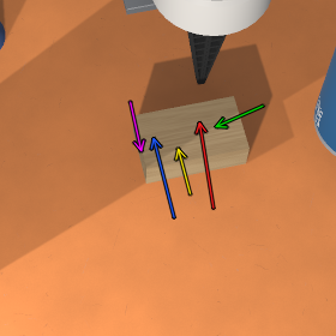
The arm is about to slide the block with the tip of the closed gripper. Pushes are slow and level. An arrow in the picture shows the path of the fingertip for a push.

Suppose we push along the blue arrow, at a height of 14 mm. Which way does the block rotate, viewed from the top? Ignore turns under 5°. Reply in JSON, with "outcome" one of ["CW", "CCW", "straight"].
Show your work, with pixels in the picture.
The push goes from (174, 217) to (153, 138).
In the picture, it goes mostly up.
The center of mass is at (190, 139).
The push's line passes left of the center of mass.
Pushing up, left of the center of mass, turns it clockwise.
Answer: {"outcome": "CW"}
